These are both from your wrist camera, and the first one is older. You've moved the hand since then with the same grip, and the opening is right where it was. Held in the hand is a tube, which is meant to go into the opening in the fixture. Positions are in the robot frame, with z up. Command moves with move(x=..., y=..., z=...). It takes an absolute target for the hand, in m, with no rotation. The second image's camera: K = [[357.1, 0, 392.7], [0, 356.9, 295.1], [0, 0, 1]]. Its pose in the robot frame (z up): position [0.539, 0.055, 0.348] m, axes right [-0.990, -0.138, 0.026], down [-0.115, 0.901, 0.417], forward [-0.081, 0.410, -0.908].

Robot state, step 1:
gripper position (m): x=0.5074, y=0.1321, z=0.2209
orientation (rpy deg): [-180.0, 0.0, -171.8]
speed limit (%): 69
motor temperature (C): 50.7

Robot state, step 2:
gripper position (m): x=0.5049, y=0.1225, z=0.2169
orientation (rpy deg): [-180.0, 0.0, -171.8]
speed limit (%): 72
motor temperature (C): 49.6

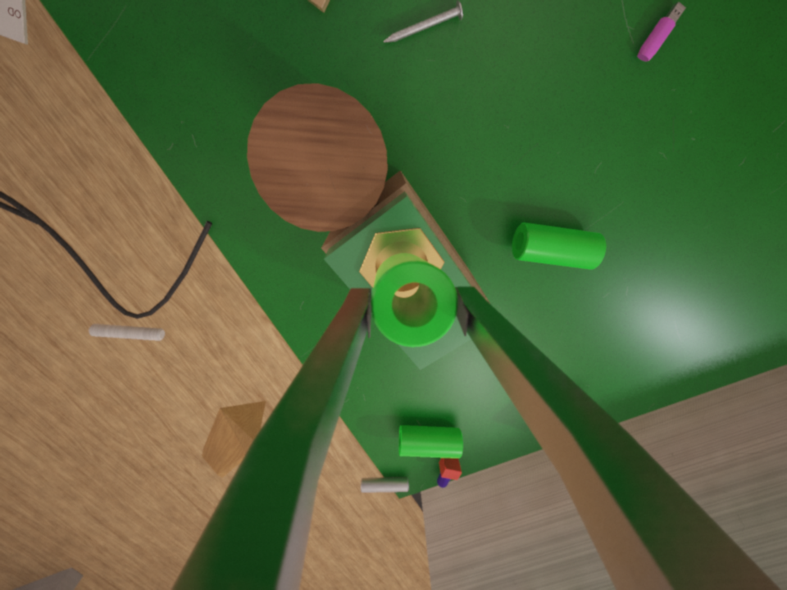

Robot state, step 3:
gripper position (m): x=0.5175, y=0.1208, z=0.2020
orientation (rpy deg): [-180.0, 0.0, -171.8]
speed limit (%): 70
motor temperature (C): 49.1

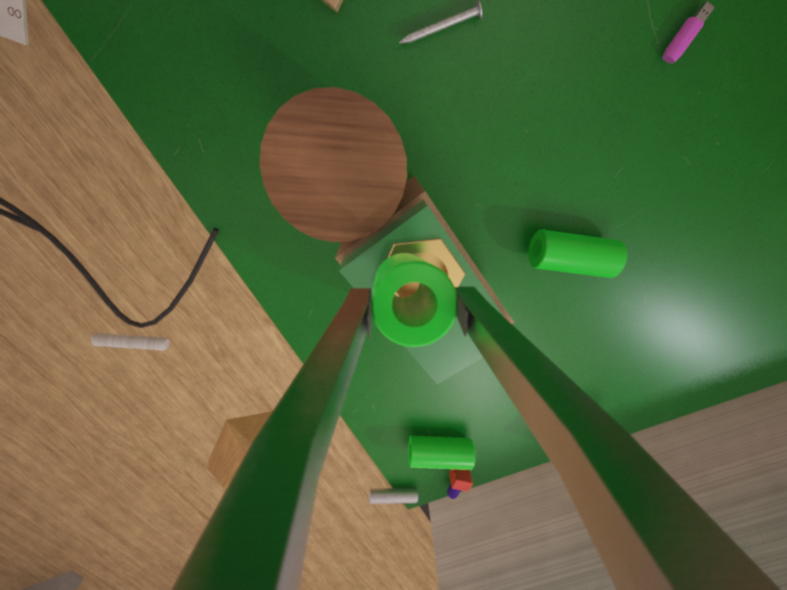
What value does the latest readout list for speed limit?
70%
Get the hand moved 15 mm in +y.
move(x=0.5175, y=0.1358, z=0.2020)
